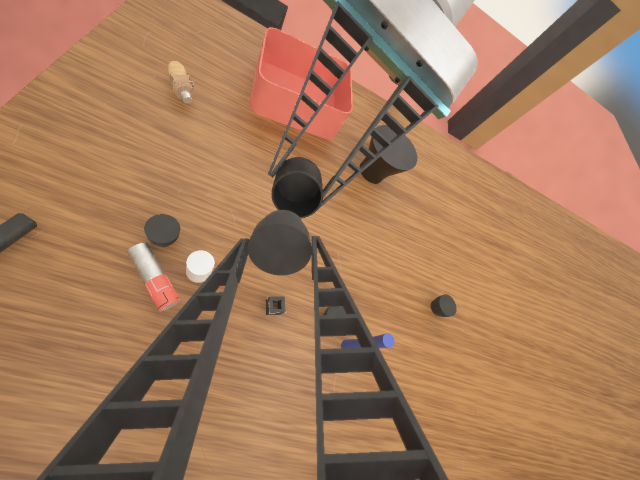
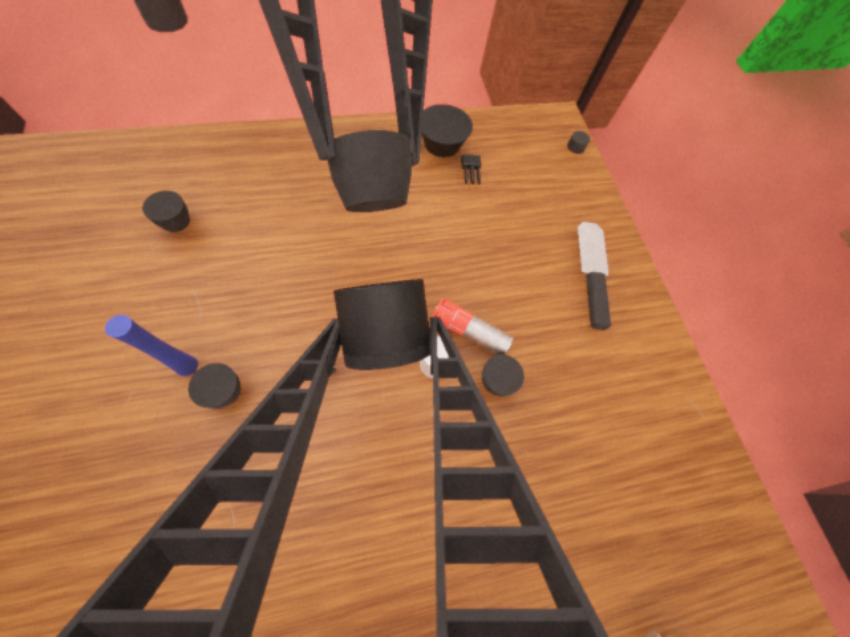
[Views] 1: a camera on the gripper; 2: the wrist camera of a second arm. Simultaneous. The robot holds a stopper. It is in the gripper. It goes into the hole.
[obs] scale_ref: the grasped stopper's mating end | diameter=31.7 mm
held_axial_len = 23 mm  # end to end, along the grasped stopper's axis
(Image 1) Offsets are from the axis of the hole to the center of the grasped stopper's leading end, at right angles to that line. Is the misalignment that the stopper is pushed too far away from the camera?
Yes
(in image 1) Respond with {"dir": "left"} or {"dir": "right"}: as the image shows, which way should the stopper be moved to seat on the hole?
{"dir": "right"}
